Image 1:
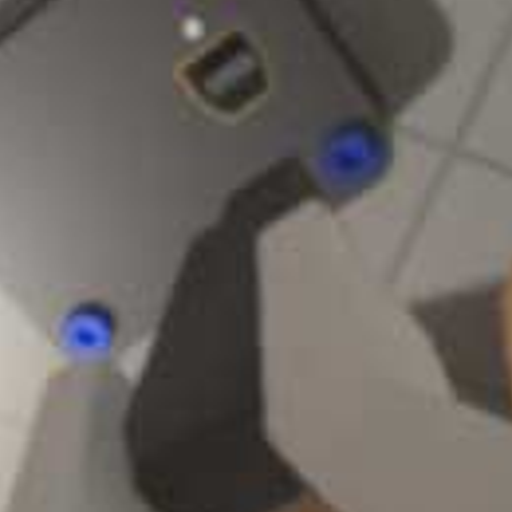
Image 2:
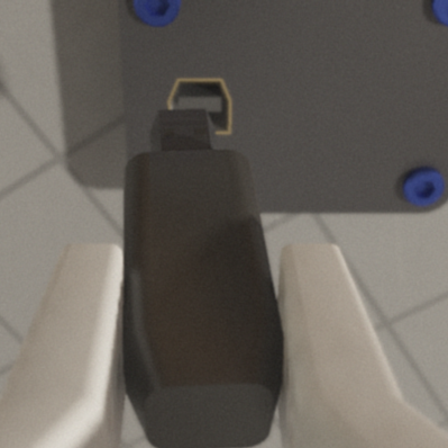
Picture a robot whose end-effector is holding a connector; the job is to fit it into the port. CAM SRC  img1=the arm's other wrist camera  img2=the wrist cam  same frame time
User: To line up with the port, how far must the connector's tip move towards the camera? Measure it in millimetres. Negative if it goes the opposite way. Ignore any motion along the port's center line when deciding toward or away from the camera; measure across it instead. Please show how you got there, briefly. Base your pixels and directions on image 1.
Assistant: Image 1: tip at [282, 202], port at [229, 76]
Image 2: tip at [182, 135], port at [199, 106]
Let g be the gap along the axis, d the offset away from image 1's camera, and s the offset to the right in image 1
s ≈ 6.6 mm
In image 1 it looks 11.2 mm out along the axis: 0.3 g + 0.95 d - 0.08 s = 11.2
In image 2 it looks 3.4 mm out along the axis: 0.42 g - 0.69 d - 0.59 s = 3.4
Solving: g = 24.8 mm, d = 4.5 mm
=> +4.5
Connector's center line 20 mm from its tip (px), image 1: [261, 293]
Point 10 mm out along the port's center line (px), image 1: [225, 104]
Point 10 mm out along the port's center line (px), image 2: [199, 137]
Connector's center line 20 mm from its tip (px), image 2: [191, 231]
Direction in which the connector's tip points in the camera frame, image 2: [-0.06, -0.67, 0.74]
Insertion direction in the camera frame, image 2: [0.00, -0.63, 0.78]
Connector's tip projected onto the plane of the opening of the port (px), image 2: [185, 56]
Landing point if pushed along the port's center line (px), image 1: [283, 118]
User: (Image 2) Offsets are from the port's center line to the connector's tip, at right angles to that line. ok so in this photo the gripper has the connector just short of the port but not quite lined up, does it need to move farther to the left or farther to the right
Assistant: farther to the right
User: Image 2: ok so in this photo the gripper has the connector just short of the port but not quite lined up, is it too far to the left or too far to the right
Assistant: too far to the left
